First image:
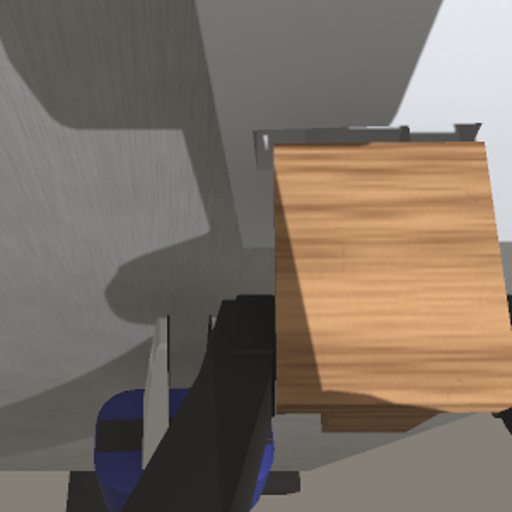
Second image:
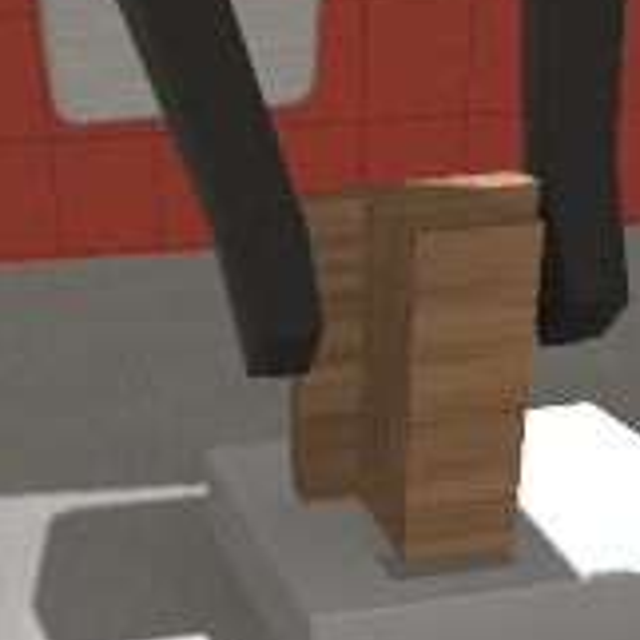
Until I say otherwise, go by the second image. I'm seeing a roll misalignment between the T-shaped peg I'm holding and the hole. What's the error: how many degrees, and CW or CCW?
2° CW
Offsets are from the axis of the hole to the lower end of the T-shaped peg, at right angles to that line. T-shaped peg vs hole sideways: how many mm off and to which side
1 mm, right
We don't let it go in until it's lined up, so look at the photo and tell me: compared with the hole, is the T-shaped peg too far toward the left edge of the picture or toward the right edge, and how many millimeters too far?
Toward the right edge, 1 mm
